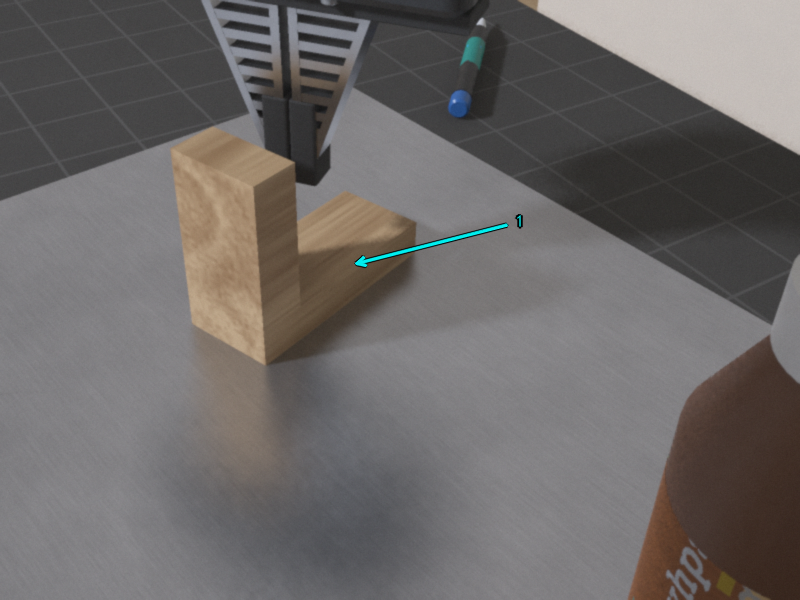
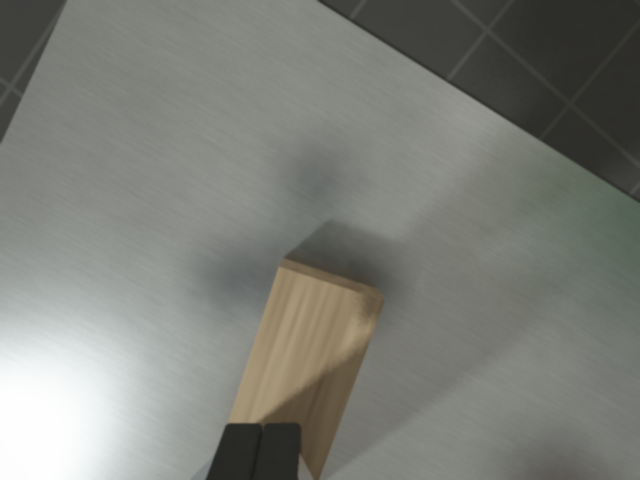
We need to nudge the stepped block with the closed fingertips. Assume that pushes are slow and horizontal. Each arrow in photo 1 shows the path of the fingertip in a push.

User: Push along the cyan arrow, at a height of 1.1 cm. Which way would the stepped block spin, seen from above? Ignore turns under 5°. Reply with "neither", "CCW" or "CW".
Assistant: CCW
